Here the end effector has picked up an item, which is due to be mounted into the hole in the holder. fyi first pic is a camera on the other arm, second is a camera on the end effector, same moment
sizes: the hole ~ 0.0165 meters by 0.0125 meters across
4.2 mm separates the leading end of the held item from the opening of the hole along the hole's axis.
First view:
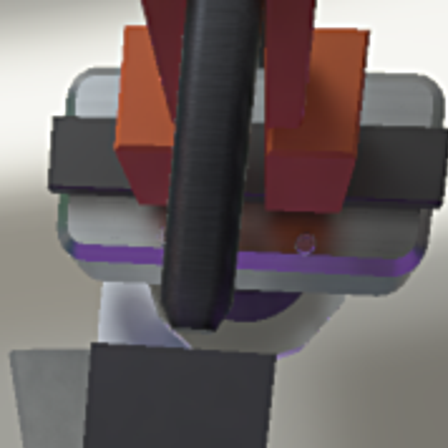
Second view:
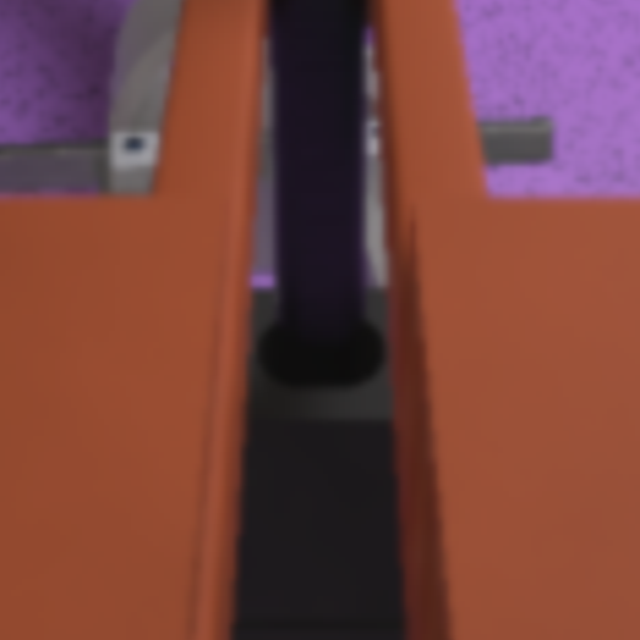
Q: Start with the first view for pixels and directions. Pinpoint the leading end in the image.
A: (193, 331)
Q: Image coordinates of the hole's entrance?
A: (188, 357)
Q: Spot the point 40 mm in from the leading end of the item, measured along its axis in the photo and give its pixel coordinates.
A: (220, 46)
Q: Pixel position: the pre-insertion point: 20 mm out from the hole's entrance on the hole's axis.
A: (202, 217)
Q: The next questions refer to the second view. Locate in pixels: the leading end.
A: (320, 337)
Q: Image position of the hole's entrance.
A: (321, 349)
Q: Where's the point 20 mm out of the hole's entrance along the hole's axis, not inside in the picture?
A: (321, 224)
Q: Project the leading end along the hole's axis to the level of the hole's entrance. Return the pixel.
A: (320, 362)
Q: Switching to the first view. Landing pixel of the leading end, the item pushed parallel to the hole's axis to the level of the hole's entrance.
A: (190, 359)
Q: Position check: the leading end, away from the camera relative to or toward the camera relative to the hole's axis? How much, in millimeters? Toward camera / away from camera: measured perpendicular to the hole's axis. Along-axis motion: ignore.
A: Away, 2 mm
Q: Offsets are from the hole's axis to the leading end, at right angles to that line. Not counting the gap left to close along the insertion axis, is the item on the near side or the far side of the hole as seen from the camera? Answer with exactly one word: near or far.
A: far
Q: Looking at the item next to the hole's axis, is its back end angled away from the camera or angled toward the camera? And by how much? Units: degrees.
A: 0°
